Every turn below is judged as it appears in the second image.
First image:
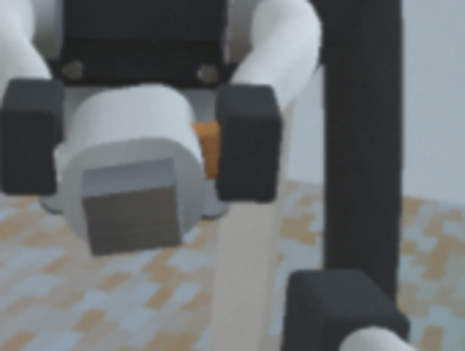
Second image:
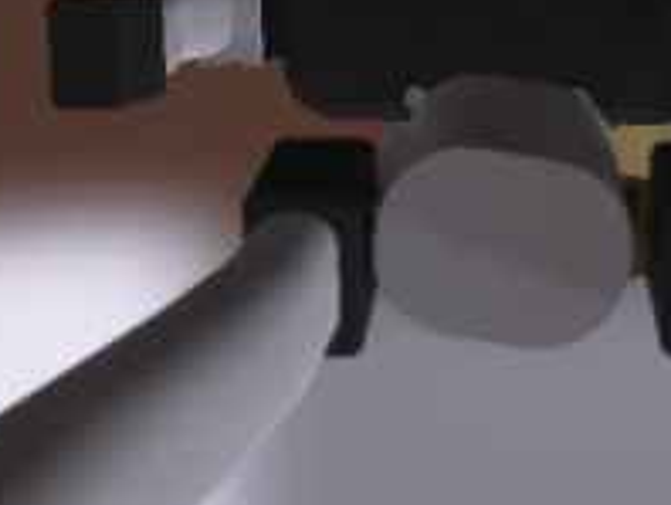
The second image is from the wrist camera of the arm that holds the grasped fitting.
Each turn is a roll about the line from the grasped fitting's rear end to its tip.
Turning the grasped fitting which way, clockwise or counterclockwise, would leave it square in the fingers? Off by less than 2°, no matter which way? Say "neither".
counterclockwise
